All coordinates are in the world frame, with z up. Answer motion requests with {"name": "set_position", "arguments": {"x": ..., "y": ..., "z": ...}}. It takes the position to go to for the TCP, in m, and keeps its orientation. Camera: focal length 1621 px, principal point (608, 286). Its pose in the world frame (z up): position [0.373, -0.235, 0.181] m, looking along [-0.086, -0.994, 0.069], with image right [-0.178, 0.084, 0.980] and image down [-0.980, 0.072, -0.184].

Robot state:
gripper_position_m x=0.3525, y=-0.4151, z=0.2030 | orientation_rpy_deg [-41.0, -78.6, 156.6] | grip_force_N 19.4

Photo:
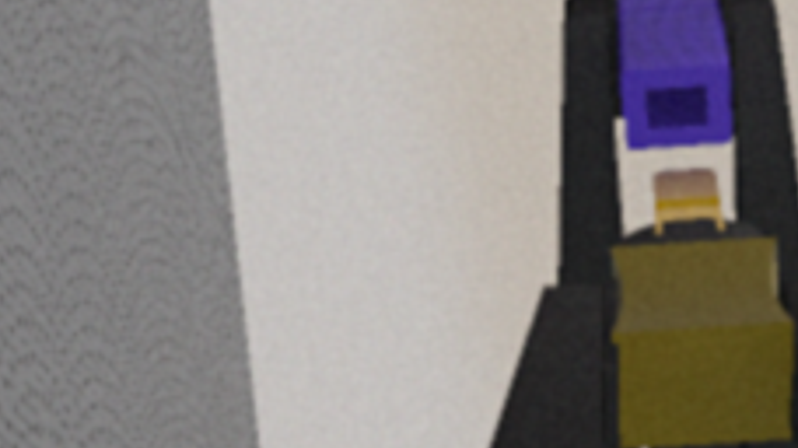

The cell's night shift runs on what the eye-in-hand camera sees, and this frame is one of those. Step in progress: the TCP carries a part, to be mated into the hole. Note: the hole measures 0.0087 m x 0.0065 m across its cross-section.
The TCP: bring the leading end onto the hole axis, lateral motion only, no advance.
{"name": "set_position", "arguments": {"x": 0.3525, "y": -0.4151, "z": 0.2030}}
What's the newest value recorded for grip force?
19.4 N
